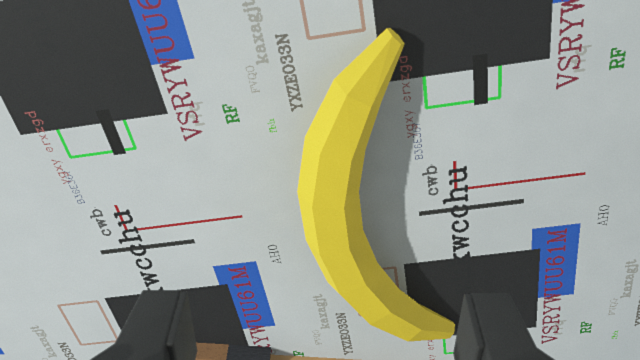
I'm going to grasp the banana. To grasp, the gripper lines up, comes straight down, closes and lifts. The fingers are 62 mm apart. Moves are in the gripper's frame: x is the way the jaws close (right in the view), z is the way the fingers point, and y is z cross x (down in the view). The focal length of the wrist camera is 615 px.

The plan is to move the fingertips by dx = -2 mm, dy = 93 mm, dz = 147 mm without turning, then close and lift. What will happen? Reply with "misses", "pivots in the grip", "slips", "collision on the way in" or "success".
success

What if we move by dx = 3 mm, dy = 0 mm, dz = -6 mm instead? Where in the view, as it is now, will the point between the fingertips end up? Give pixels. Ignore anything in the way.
(339, 344)

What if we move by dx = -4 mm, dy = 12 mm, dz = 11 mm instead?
(309, 321)

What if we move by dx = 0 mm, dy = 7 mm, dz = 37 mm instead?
(325, 242)

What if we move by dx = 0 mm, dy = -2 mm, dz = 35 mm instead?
(325, 222)
